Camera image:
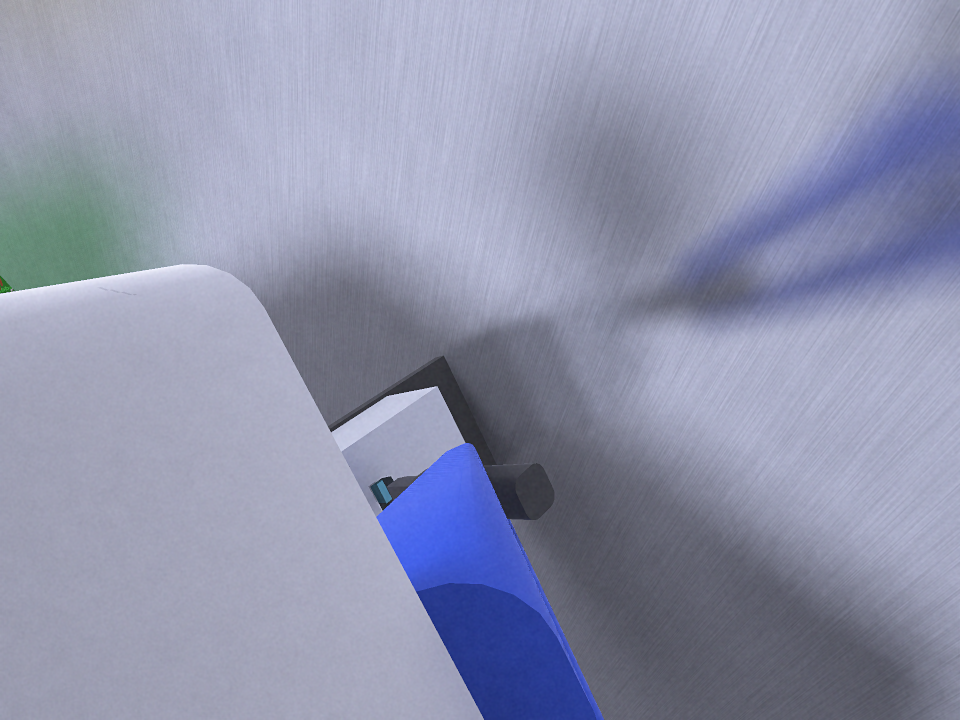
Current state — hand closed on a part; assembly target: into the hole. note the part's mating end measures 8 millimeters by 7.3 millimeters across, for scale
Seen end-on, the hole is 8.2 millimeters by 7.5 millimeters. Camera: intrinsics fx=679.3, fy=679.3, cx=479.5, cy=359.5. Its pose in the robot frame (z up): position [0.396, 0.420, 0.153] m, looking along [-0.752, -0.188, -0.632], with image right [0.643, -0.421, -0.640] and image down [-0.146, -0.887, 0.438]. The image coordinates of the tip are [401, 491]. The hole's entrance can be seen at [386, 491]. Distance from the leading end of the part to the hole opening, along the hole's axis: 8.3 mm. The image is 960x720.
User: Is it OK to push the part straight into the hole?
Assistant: Yes. It's lined up and straight, so push it straight in.

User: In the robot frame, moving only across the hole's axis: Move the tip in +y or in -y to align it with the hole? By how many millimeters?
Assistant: 0.0 mm

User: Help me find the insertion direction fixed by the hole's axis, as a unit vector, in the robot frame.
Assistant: [-1.00, 0.00, 0.00]

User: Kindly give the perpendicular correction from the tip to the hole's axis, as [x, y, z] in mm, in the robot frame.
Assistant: [0.0, 0.0, 0.0]
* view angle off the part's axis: 34°
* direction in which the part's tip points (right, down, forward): [-0.65, 0.15, 0.75]
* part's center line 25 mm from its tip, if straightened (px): [457, 491]
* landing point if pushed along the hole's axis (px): [385, 491]
